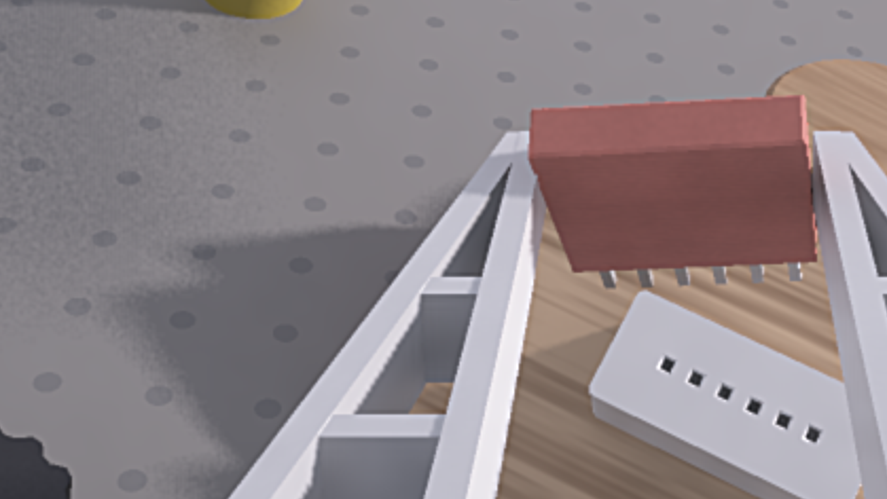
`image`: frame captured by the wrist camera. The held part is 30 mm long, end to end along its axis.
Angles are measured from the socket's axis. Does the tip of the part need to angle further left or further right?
Further left

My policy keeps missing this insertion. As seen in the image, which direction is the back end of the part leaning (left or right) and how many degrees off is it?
Left, 6.5 degrees

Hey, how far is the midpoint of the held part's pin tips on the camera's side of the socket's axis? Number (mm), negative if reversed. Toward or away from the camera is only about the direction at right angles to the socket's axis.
-2.7

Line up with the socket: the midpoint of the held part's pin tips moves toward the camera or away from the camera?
toward

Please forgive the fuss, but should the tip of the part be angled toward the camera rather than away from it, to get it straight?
No

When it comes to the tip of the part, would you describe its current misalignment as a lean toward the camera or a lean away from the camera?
Toward

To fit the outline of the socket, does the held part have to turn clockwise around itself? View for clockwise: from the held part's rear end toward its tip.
yes

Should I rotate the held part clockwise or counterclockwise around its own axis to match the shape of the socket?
clockwise
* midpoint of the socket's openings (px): [739, 399]
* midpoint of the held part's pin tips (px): [702, 279]
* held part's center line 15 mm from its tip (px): [686, 209]
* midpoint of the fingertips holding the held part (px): [680, 164]
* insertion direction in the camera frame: [0.00, 0.52, 0.86]
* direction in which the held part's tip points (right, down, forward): [0.11, 0.57, 0.82]
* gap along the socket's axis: 28.6 mm
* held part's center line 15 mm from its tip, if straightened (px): [704, 218]
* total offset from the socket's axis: 5.3 mm
